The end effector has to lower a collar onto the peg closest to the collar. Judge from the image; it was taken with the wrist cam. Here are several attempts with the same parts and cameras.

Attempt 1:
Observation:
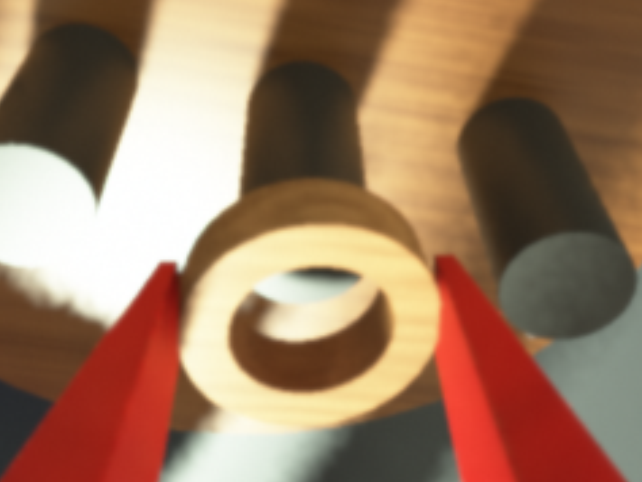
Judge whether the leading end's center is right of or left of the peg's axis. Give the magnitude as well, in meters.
0.0000 m

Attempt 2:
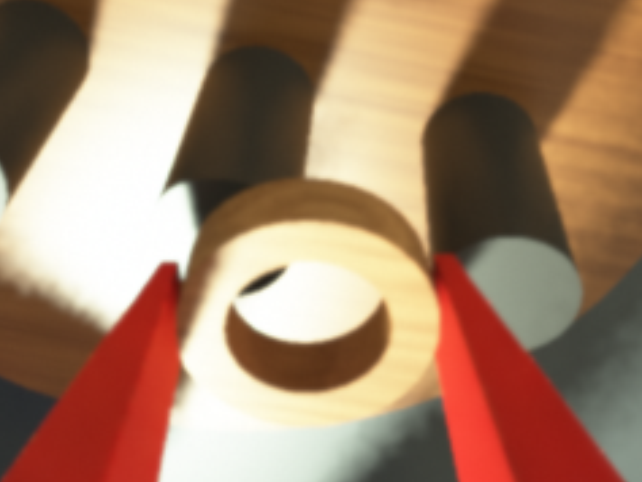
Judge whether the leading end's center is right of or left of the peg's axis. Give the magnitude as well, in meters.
Right, 0.0155 m

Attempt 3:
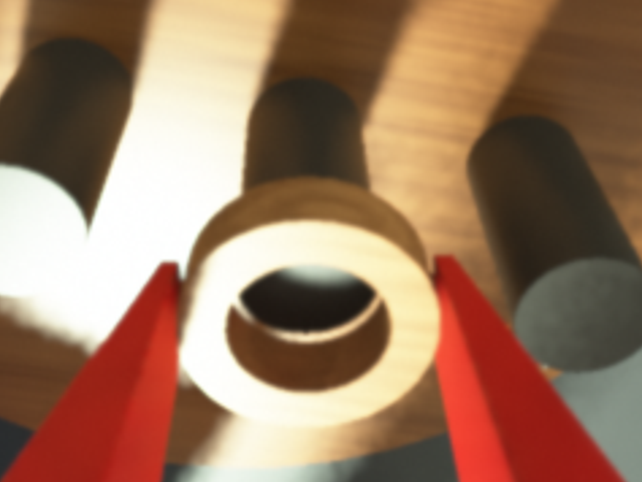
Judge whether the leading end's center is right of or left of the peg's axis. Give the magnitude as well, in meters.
Left, 0.0001 m

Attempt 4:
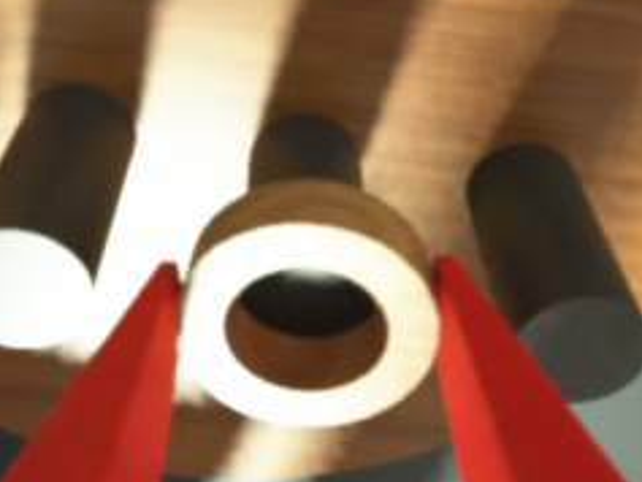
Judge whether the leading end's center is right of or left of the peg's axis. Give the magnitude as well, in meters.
Right, 0.0006 m

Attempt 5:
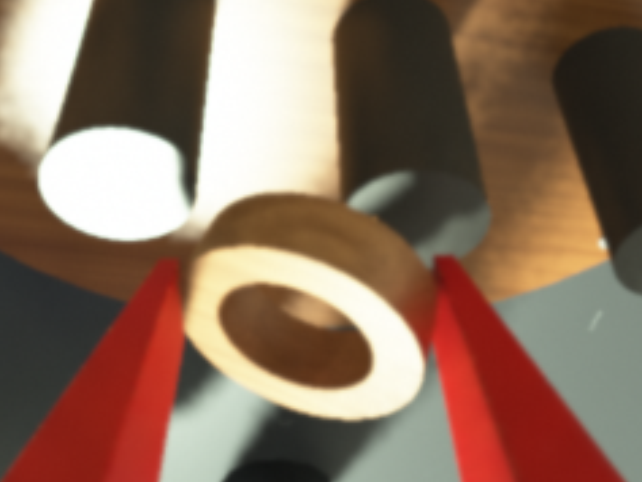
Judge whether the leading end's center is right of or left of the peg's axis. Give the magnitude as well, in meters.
Left, 0.0171 m
